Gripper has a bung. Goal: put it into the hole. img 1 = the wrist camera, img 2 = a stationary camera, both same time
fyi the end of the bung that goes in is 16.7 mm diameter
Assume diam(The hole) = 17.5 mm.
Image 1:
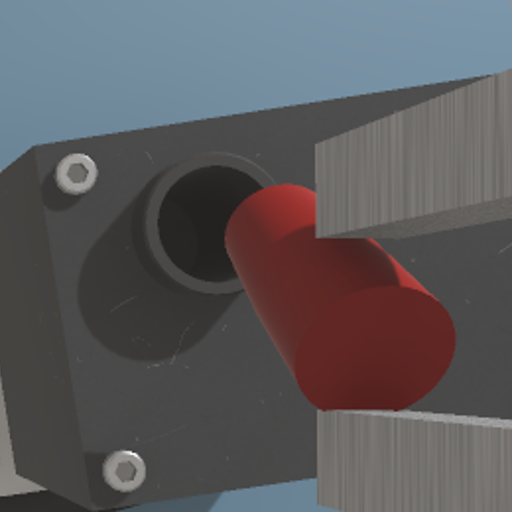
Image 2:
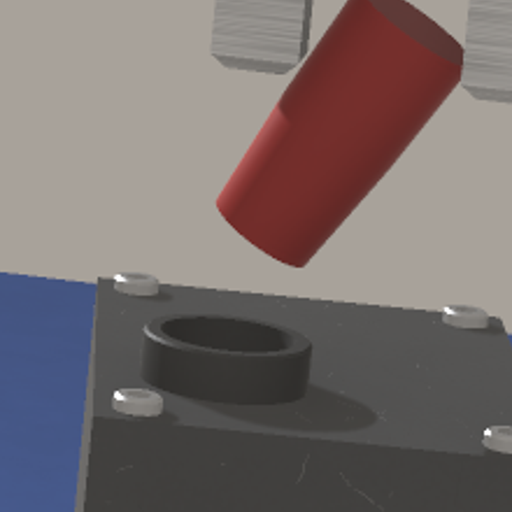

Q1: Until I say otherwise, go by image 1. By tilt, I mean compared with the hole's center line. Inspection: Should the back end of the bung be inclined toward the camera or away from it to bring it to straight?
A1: The back end should be inclined 10° away from the camera.
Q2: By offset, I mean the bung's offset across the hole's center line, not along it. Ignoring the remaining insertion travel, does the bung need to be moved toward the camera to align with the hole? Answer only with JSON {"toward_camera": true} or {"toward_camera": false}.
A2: {"toward_camera": true}
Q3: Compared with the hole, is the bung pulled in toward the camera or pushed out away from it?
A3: Pushed out
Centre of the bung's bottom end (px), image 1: (277, 231)
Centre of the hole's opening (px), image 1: (216, 223)
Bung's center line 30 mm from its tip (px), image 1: (360, 336)
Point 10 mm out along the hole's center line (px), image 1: (242, 216)
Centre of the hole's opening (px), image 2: (228, 334)
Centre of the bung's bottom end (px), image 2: (260, 232)
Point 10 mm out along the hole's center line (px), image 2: (235, 258)
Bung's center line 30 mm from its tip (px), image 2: (397, 49)
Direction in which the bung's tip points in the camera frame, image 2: [-0.56, 0.80, 0.22]
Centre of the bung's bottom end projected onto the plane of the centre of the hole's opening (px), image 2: (250, 330)
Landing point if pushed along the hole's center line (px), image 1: (242, 240)
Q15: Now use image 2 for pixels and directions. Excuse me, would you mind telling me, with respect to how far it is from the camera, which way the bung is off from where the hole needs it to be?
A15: Too far from the camera
